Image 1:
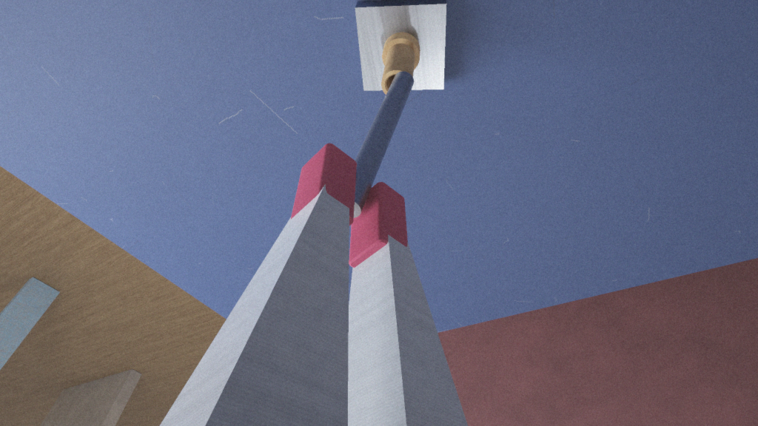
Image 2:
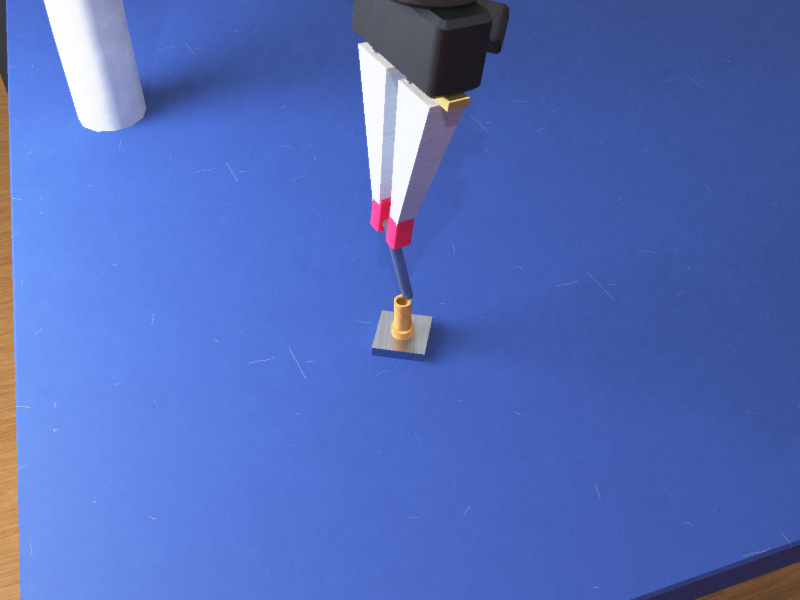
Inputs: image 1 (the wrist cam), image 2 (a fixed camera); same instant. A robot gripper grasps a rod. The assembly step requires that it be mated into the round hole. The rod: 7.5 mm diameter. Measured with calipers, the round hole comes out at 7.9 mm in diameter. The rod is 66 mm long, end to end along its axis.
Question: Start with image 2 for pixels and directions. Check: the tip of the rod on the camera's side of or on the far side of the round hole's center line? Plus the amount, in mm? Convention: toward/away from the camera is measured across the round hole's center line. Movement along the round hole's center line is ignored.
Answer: 2 mm to the far side

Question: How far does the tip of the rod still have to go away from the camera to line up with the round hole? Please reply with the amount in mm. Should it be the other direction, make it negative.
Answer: -2

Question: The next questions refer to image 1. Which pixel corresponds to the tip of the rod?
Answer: (404,80)

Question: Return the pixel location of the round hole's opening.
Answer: (396,84)

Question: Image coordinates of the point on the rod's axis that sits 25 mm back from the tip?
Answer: (386,119)

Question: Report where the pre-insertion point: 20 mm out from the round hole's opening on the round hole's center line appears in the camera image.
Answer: (392,112)

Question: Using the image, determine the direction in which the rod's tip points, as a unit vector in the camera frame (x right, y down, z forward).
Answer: [0.27, -0.72, 0.64]

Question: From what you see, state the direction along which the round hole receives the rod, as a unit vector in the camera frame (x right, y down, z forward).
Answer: [0.10, -0.69, 0.71]

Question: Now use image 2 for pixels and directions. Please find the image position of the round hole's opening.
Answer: (402,300)

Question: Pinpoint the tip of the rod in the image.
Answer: (407,296)

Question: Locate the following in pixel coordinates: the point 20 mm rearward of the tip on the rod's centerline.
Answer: (402,275)

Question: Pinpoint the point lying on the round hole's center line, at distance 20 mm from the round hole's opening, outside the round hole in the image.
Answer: (402,279)

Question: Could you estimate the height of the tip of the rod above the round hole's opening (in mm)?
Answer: 2

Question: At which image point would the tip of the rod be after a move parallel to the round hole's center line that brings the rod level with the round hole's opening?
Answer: (407,298)

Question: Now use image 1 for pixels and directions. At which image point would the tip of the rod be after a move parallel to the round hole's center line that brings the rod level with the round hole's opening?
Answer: (404,77)

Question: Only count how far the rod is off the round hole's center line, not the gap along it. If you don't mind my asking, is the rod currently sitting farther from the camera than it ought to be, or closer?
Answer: closer

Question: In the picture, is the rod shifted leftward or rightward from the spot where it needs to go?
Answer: It's shifted rightward.

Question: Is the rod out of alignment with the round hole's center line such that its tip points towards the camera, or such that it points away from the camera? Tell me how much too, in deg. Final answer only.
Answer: 5° towards

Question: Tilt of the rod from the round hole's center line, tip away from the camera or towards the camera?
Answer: Towards
